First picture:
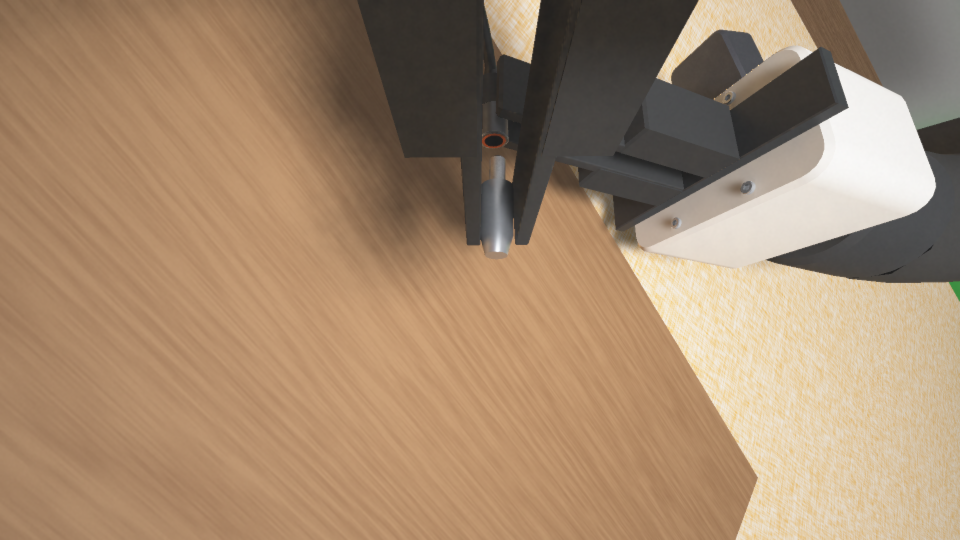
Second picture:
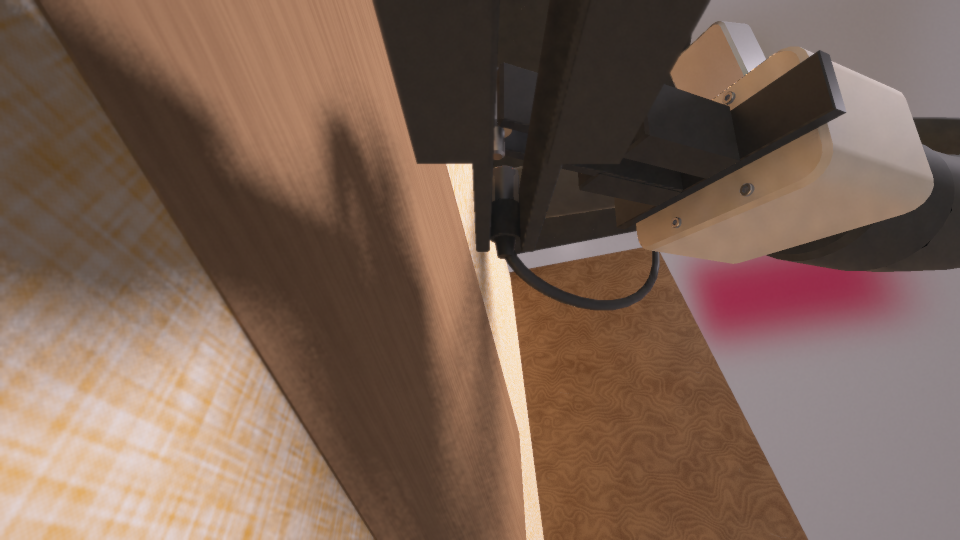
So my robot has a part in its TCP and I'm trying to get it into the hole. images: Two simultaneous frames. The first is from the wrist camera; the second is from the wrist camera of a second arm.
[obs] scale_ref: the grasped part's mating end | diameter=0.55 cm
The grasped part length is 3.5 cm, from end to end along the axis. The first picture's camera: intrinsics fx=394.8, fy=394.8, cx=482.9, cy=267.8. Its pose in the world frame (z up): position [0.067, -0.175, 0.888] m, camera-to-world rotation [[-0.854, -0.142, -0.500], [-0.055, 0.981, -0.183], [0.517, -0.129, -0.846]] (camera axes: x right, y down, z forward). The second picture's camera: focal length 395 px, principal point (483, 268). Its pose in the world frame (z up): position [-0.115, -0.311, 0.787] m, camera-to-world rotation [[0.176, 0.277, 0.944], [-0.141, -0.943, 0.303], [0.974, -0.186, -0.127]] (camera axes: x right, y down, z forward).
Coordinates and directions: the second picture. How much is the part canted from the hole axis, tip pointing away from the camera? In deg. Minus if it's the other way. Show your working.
Tip at (496, 156)
20 mm back along its center line: (496, 108)
If it were straight, that would be at (496, 106)
The difference has a component of 1.7 px away from the camera
At about 1.9 px/mm, that's 1.7 / 1.9 = 0.9 mm
Its rear end leans asin(0.9 / 20) = 3° that way, so its tip points towards the camera
Final answer: -3
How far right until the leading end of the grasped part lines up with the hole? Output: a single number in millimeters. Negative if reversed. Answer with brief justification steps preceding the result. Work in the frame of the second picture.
Tip at (496, 156), hole at (503, 172)
Gap along the axis ≈ 4.8 mm
Pushed straight in, it lands at (497, 169)
Its miss has a component of 6.8 px left
Scale that way ≈ 2.97 px/mm
Offset = 6.8 / 2.97 = 2.3 mm
Final answer: 2.3
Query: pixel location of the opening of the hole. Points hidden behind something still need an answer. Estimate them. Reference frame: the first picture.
(493, 141)
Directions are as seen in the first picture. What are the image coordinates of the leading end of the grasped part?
(497, 158)
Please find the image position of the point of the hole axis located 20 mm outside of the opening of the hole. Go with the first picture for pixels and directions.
(495, 194)
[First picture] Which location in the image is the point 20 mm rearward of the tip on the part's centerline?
(496, 211)
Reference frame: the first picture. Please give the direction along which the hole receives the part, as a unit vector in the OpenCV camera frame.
[-0.02, -0.95, 0.30]
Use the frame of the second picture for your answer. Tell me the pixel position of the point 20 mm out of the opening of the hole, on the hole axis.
(503, 122)
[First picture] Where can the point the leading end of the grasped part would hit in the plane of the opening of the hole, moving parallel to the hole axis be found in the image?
(497, 146)
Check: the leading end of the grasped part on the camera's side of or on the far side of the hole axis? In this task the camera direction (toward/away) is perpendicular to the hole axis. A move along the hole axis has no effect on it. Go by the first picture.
Far side
